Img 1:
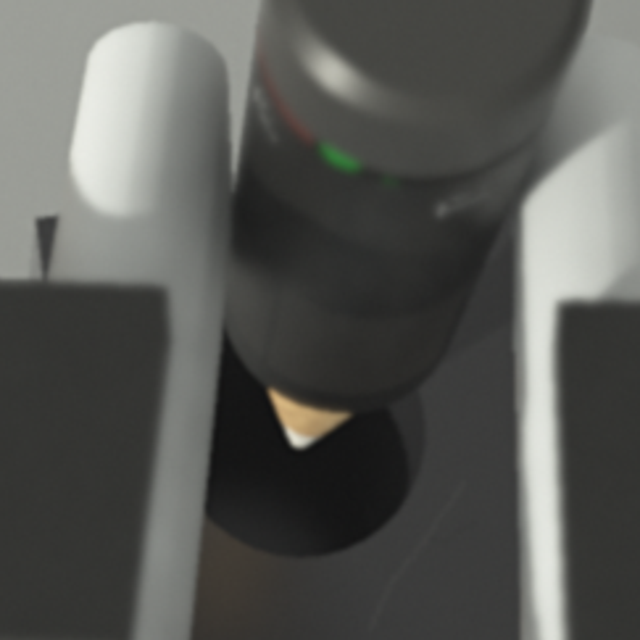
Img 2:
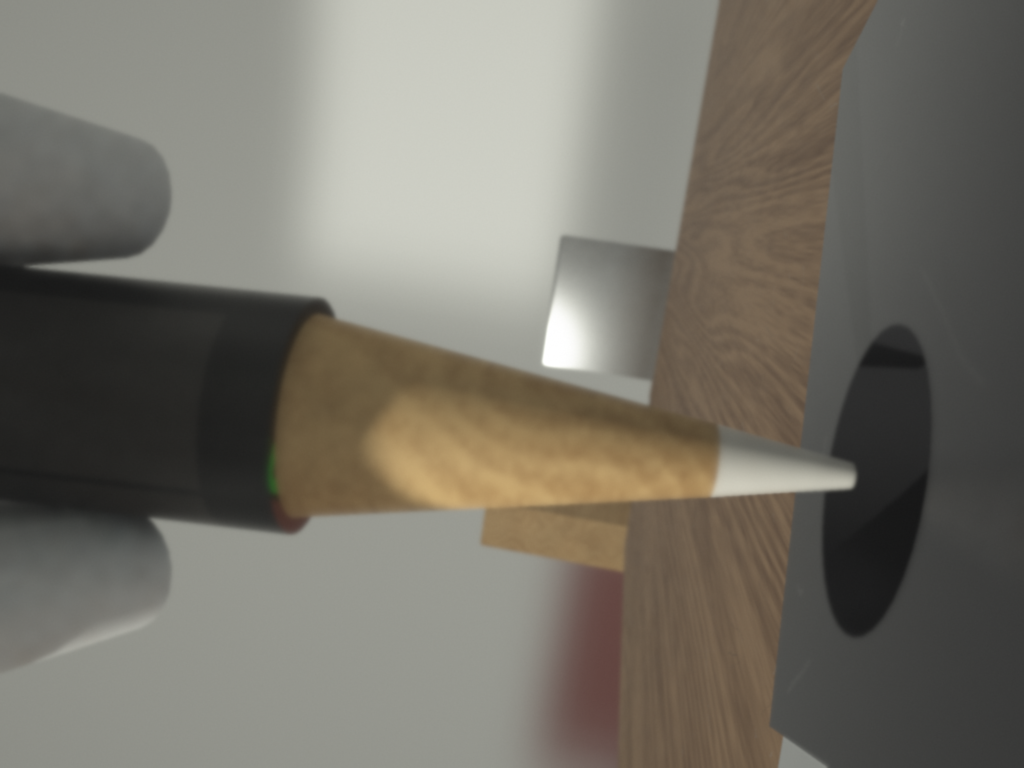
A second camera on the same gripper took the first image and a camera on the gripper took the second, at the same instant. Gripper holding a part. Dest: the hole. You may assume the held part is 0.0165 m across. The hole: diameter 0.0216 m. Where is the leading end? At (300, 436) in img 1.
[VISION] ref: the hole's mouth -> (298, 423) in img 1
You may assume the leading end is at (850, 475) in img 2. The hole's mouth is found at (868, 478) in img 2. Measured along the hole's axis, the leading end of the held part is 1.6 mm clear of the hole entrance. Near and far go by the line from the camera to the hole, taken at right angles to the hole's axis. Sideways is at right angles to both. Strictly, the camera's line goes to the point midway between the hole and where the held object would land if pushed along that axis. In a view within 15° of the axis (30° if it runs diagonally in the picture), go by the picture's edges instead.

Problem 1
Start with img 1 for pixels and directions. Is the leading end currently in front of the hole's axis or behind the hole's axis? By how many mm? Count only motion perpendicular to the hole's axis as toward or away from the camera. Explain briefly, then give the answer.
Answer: Img 1: leading end at (300, 436), hole at (298, 423)
Img 2: leading end at (850, 475), hole at (868, 478)
Let g be the gap along the axis, d the offset away from img 1's camera, and s the offset to the right in img 1
s ≈ 0.6 mm
In img 1 it looks -0.9 mm out along the axis: 0.34 g + 0.94 d = -0.9
In img 2 it looks 1.1 mm out along the axis: 0.96 g + 0.27 d - 0.11 s = 1.1
Solving: g = 1.7 mm, d = -1.6 mm
Answer: In front, 1.6 mm

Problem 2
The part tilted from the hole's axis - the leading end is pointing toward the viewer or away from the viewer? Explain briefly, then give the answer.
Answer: Leading end at (300, 436)
50 mm back along its center line: (358, 228)
If it were straight, that would be at (402, 187)
The difference has a component of 53.1 px toward the viewer
At about 14.38 px/mm, that's 53.1 / 14.38 = 3.7 mm
Its tail end leans asin(3.7 / 50) = 4° that way, so its leading end points away from the viewer
Answer: Away

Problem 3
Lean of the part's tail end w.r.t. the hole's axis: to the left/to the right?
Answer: Left
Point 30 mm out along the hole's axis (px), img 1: (352, 288)
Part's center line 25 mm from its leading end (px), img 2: (484, 434)
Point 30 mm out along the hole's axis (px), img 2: (447, 406)
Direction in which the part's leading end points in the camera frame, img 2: [0.99, 0.11, -0.05]
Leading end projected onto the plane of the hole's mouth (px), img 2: (875, 479)
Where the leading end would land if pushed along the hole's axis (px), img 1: (297, 442)

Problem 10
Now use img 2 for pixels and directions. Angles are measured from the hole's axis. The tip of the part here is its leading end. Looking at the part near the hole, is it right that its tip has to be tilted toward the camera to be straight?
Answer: Yes

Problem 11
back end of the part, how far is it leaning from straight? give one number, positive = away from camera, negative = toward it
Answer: -3°
